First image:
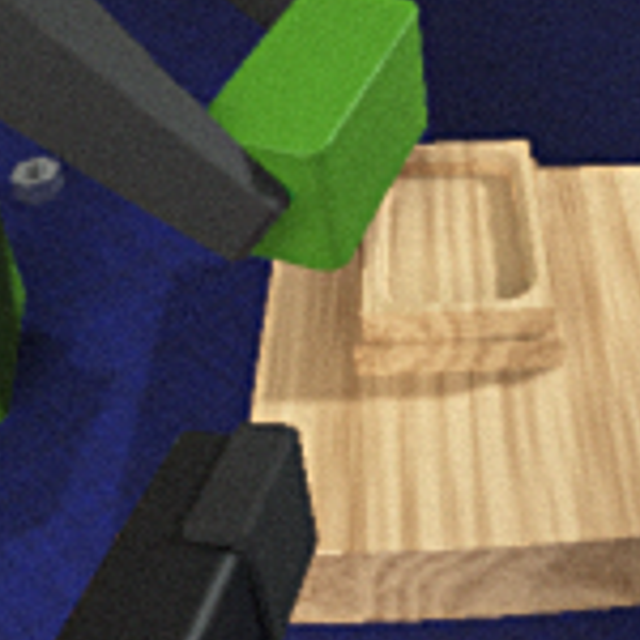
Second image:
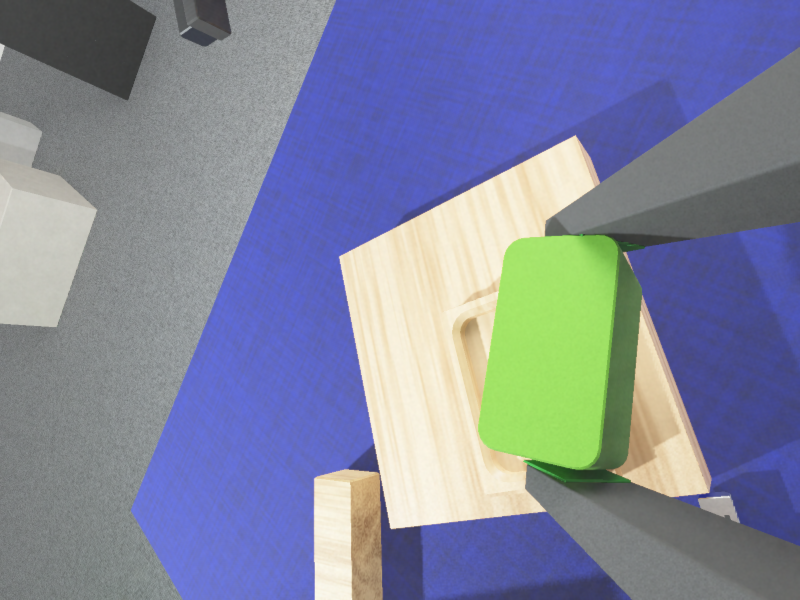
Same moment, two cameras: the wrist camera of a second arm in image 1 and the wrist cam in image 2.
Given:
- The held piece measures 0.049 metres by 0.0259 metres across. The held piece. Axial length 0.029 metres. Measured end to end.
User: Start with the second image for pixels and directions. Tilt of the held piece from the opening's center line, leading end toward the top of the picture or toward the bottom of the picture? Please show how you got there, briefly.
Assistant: Leading end at (581, 365)
20 mm back along its center line: (559, 350)
If it were straight, that would be at (559, 364)
The difference has a component of 14.0 px toward the top of the picture
At about 4.4 px/mm, that's 14.0 / 4.4 = 3.2 mm
Its back end leans asin(3.2 / 20) = 9° that way, so its leading end points toward the bottom of the picture
Answer: Down

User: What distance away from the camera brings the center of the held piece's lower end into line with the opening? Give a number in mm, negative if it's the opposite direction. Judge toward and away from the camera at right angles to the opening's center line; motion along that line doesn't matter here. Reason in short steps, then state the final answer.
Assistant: The second image: leading end at (581, 365), opening at (511, 385)
The first image: leading end at (332, 178), opening at (452, 218)
Let g be the gap along the axis, d the offset away from the second image's camera, and s the offset downward in the second image
s ≈ -5.2 mm
In the second image it looks -18.4 mm out along the axis: 0.37 g + 0.93 d + 0.04 s = -18.4
In the first image it looks 8.8 mm out along the axis: 0.81 g - 0.12 d + 0.57 s = 8.8
Solving: g = 11.0 mm, d = -23.9 mm
Answer: 23.9

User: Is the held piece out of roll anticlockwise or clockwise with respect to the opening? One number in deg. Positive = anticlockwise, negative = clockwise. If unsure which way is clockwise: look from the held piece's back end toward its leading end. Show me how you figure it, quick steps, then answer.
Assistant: Across its leading end, its midline runs from (571, 459) to (591, 277)
Matched to the opening, that would run from (609, 460) to (558, 283)
So it's rolled about 22° clockwise
Answer: -22

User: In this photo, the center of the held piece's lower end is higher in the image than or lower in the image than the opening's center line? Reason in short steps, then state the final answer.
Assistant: Leading end at (581, 365), opening at (511, 385)
Gap along the axis ≈ 10.8 mm
Pushed straight in, it lands at (591, 365)
Its miss has a component of 18.1 px toward the top of the picture
Scale that way ≈ 3.45 px/mm
Offset = 18.1 / 3.45 = 5.2 mm
Answer: Higher

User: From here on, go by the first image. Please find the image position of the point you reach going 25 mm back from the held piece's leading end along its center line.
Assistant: (315, 79)

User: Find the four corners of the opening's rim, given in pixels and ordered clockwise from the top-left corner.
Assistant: (389, 155), (509, 151), (529, 293), (384, 298)

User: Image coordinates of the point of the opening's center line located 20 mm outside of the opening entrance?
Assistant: (450, 136)

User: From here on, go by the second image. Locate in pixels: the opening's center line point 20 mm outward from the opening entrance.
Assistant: (484, 387)

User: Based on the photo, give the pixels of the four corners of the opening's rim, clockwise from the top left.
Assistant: (453, 321), (530, 293), (582, 463), (493, 477)

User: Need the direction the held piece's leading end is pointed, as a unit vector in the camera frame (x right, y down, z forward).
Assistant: [0.56, 0.28, 0.78]

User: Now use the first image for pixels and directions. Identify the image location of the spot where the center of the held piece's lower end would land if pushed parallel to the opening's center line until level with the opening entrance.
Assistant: (336, 221)

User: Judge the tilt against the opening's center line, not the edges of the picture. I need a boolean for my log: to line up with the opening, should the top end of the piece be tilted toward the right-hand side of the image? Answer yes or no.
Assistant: yes

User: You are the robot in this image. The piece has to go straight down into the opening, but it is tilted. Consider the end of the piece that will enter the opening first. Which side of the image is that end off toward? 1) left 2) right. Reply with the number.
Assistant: 2
